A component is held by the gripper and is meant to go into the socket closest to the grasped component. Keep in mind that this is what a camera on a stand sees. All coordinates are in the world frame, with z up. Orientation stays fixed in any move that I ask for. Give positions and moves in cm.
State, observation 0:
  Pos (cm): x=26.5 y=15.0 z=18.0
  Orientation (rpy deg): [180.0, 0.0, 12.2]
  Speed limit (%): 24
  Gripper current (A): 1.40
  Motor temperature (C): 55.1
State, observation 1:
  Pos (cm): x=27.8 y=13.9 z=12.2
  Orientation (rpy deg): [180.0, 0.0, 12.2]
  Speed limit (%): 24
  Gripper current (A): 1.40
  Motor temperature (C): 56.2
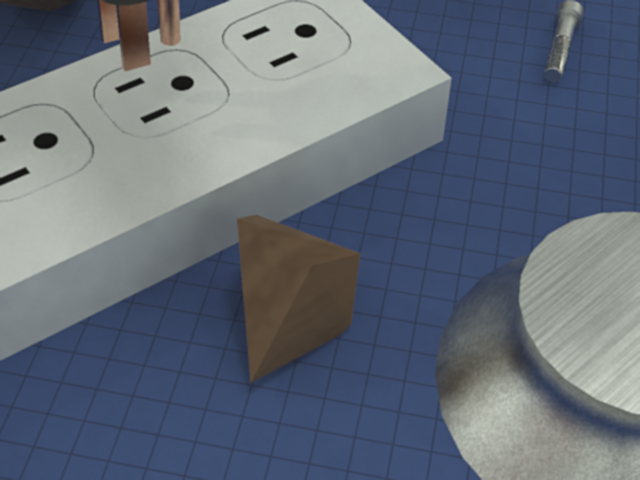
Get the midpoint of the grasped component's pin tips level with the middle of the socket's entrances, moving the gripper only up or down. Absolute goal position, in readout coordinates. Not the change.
x=27.8 y=13.9 z=10.7
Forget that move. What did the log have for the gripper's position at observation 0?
x=26.5 y=15.0 z=18.0
